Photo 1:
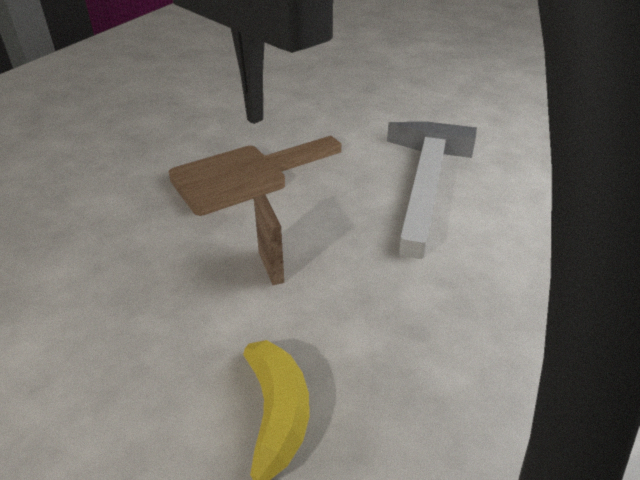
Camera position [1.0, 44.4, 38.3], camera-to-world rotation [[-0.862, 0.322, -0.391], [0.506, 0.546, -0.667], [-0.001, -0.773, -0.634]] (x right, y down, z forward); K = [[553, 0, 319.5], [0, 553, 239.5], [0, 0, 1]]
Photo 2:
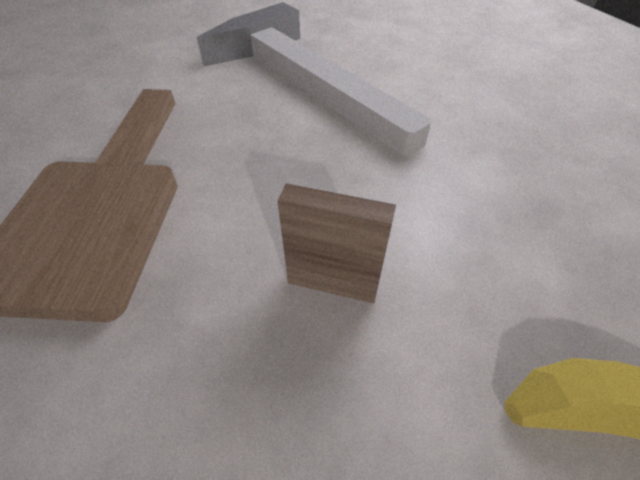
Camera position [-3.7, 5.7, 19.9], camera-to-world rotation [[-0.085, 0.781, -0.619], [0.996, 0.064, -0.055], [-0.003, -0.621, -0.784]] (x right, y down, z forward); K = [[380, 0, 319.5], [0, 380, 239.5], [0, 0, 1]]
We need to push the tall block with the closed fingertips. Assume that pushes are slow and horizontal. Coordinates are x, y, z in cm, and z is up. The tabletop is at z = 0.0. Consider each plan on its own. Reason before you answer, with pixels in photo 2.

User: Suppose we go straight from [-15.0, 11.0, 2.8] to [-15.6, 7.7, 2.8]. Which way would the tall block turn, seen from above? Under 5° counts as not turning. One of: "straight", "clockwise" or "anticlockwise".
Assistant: Center of mass: [334, 249]
Path: [438, 281] to [376, 267]
The line of the push goes through the center of mass.
That leaves almost no lever to turn it.
Answer: straight

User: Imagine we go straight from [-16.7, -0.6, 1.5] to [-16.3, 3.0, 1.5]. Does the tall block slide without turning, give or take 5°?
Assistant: Center of mass: [334, 249]
Path: [234, 255] to [293, 264]
The line of the push goes through the center of mass.
That leaves almost no lever to turn it.
Answer: Yes

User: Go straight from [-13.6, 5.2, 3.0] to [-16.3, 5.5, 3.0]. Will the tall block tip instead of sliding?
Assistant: Center of mass: [334, 249]
Path: [327, 294] to [336, 252]
The push is 3.0 cm up, and the edge of the base is 0.6 cm past the center of mass.
Tipping takes table friction over about 0.2, and most tables have more.
Answer: Yes

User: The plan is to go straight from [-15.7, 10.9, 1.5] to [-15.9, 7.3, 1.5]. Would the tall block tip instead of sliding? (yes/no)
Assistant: Center of mass: [334, 249]
Path: [430, 283] to [366, 275]
The push is 1.5 cm up, and the edge of the base is 2.7 cm past the center of mass.
Tipping takes table friction over about 1.8, and most tables have less.
Answer: no

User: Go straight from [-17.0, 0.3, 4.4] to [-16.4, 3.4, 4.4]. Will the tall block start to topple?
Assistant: Center of mass: [334, 249]
Path: [242, 220] to [298, 232]
The push is 4.4 cm up, and the edge of the base is 2.7 cm past the center of mass.
Tipping takes table friction over about 0.6, and most tables have less.
Answer: No.

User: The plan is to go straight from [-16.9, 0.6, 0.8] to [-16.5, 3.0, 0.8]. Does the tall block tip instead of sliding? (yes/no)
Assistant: Center of mass: [334, 249]
Path: [257, 260] to [294, 269]
The push is 0.8 cm up, and the edge of the base is 2.7 cm past the center of mass.
Tipping takes table friction over about 3.4, and most tables have less.
Answer: no

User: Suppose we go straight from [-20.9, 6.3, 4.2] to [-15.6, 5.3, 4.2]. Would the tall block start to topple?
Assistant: Center of mass: [334, 249]
Path: [354, 181] to [332, 249]
The push is 4.2 cm up, and the edge of the base is 0.6 cm past the center of mass.
Tipping takes table friction over about 0.1, and most tables have more.
Answer: Yes.

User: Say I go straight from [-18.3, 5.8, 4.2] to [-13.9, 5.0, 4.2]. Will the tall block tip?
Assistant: Center of mass: [334, 249]
Path: [345, 211] to [324, 276]
The push is 4.2 cm up, and the edge of the base is 0.6 cm past the center of mass.
Tipping takes table friction over about 0.1, and most tables have more.
Answer: Yes.
